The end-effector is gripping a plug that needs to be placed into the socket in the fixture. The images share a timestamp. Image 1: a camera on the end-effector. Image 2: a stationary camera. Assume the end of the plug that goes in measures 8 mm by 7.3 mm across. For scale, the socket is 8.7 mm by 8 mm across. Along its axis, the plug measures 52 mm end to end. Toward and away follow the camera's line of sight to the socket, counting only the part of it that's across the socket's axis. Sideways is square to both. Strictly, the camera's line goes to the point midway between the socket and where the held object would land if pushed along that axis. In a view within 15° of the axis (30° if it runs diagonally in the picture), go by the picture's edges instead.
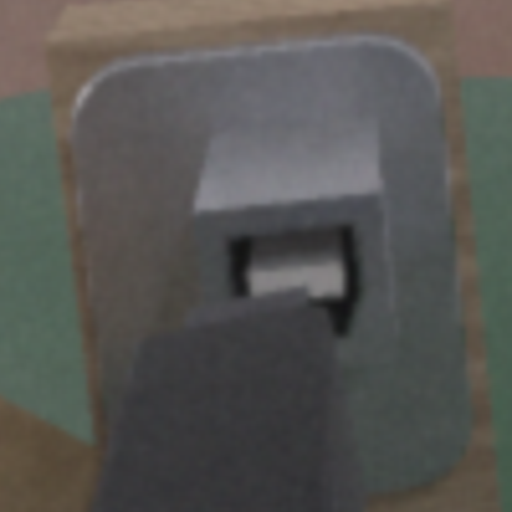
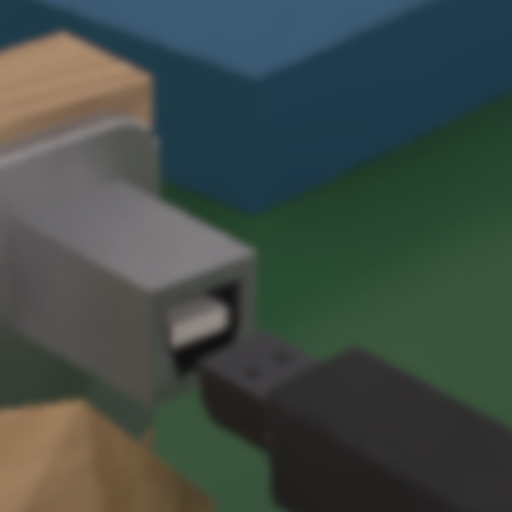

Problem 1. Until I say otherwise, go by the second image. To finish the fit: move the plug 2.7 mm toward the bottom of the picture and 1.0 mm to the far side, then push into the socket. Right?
No. That move goes the wrong way. Turn the plug 6° clockwise, as seen from its rear end. Shift the plug 2.7 mm toward the top of the picture and 1.0 mm to the far side. Then push it straight in.
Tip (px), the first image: (258, 347)
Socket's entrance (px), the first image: (296, 286)
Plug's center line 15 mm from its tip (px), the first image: (248, 435)
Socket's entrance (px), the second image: (204, 329)
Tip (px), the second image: (231, 377)
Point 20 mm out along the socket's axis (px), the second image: (339, 404)
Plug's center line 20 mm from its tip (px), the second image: (369, 455)
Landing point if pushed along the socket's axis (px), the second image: (183, 351)
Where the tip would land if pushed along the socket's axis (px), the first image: (263, 311)
